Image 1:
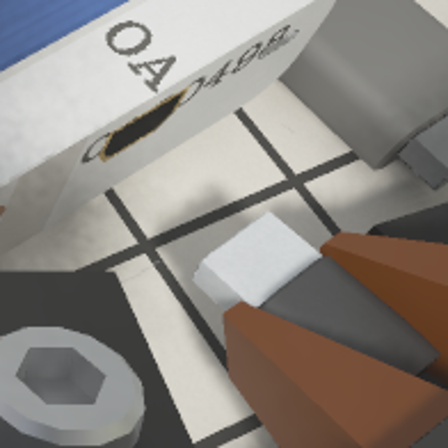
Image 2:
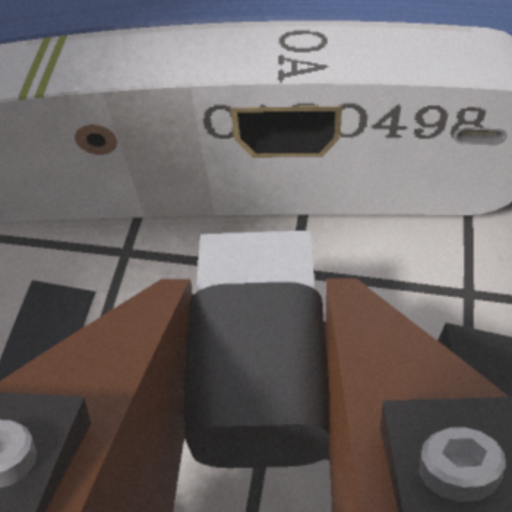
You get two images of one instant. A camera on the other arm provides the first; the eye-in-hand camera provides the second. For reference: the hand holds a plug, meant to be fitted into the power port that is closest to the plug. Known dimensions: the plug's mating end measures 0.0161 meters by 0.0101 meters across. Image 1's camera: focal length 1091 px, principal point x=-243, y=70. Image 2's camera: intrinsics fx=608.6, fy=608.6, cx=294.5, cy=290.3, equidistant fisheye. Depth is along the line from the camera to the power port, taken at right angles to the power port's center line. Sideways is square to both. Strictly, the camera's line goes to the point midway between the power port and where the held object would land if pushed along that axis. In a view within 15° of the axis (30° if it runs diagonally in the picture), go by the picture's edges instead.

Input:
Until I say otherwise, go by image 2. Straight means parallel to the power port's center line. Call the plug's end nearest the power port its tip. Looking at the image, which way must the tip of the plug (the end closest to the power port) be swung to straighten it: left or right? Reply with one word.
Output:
right

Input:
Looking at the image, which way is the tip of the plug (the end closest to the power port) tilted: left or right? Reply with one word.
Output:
left

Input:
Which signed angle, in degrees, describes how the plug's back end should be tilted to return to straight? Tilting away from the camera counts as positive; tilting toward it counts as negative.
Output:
+7°

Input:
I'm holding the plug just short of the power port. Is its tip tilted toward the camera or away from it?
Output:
Away from the camera.

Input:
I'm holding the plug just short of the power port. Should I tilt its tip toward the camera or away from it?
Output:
Toward the camera.

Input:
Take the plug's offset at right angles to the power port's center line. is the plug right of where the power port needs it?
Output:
no

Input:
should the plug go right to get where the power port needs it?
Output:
yes

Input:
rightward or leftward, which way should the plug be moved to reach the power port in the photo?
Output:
rightward
